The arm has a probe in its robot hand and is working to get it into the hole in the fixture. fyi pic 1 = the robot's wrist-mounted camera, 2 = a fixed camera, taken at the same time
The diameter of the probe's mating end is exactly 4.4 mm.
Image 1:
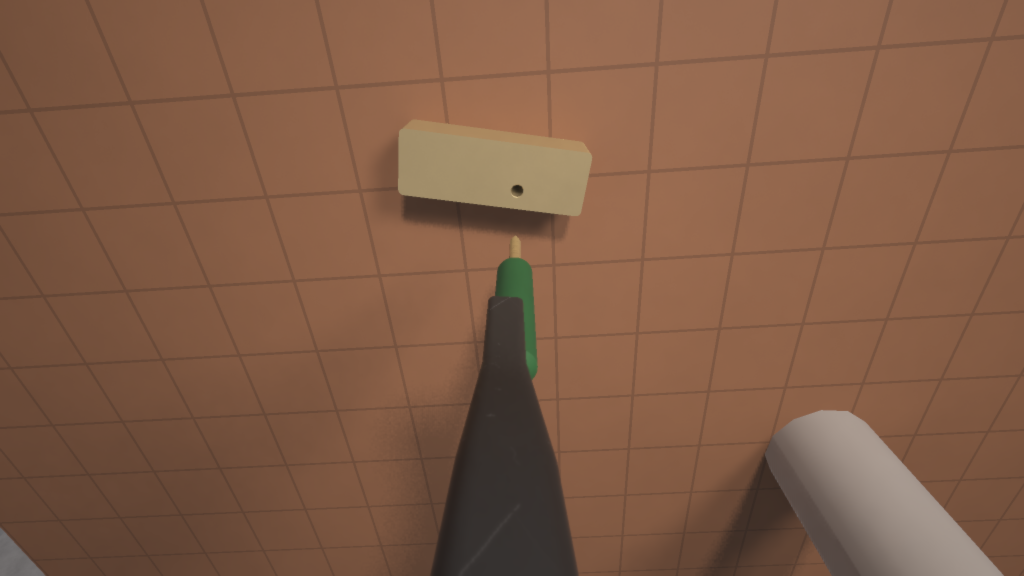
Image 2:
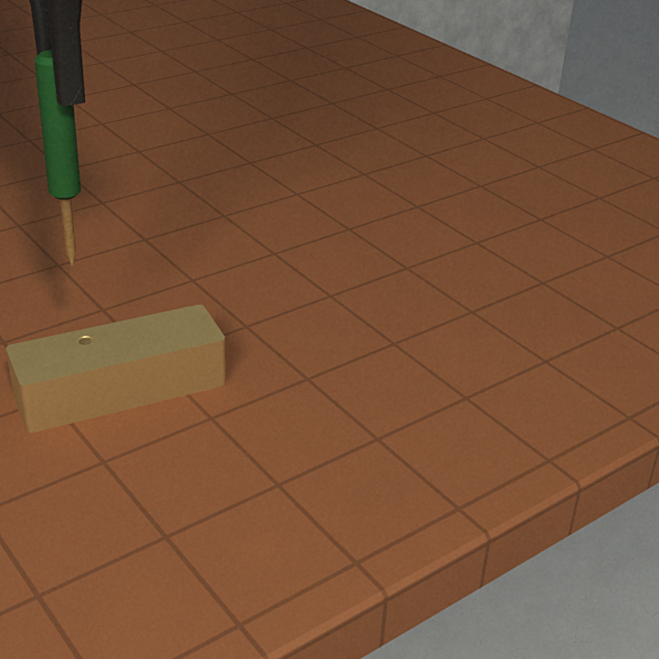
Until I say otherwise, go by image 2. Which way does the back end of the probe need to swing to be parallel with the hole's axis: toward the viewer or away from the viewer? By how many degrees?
0°
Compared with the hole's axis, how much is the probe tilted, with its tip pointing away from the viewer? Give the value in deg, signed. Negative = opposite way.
0
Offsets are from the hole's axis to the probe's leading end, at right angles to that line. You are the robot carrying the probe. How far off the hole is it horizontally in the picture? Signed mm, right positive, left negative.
-2.1 mm
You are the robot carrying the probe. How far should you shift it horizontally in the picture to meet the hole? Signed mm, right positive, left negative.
+2.1 mm
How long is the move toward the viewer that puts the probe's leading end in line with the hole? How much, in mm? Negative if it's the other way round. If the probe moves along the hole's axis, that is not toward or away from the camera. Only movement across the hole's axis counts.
9.6
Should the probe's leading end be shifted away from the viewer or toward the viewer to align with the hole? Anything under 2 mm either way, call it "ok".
toward
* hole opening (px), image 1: [517, 191]
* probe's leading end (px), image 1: [515, 236]
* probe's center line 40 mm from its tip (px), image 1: [514, 280]
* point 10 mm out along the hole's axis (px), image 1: [517, 197]
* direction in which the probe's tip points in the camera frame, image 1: [0.01, -0.48, 0.88]
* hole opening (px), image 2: [85, 340]
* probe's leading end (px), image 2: [72, 265]
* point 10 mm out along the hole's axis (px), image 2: [83, 320]
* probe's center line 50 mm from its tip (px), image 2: [61, 153]
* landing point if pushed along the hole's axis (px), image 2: [78, 328]
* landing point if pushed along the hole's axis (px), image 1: [514, 211]
